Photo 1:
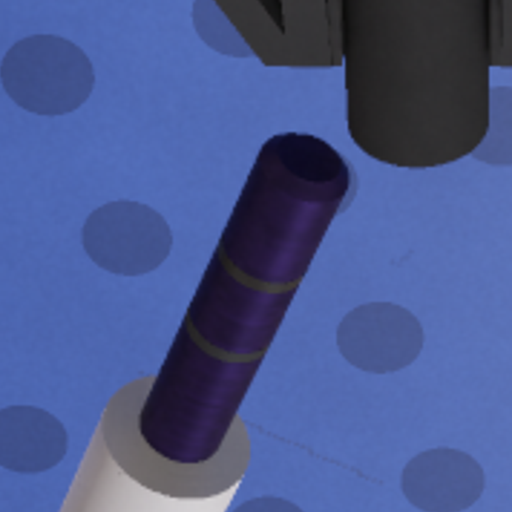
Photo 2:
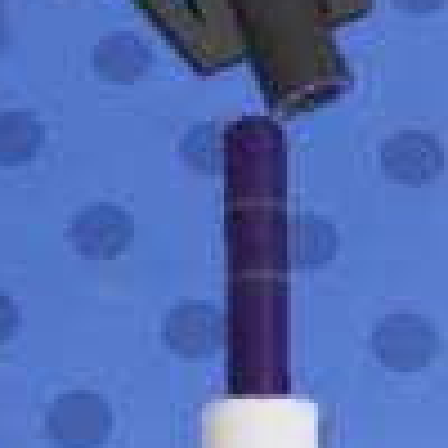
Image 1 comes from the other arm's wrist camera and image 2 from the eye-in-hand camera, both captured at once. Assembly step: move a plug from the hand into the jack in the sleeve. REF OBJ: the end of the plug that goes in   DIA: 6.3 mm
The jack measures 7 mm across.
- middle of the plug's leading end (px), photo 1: (309, 157)
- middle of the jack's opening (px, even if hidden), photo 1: (418, 120)
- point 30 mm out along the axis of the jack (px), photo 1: (423, 422)
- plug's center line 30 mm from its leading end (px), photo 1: (177, 436)
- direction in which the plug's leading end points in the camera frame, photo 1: [0.37, -0.71, -0.60]
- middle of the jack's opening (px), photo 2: (312, 98)
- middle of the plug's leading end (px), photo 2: (254, 123)
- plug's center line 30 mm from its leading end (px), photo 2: (258, 409)
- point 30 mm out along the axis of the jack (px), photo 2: (426, 356)
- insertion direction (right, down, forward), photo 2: [-0.38, -0.89, 0.24]
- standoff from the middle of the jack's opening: 1.1 mm
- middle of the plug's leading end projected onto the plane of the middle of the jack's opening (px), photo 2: (250, 114)
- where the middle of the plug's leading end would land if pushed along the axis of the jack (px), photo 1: (308, 145)
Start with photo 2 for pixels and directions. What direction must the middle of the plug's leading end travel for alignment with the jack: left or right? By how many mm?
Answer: right, 6.6 mm
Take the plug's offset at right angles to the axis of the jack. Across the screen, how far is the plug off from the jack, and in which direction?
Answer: 6.6 mm to the left
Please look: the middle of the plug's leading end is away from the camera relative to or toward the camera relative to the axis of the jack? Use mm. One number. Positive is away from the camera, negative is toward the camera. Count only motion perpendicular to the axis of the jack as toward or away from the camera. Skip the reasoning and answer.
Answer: -3.8
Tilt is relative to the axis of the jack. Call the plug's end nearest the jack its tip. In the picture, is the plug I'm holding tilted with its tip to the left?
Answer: No
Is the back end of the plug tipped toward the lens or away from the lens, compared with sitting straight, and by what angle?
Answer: Toward the lens, 4°
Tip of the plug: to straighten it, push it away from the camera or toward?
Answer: Toward
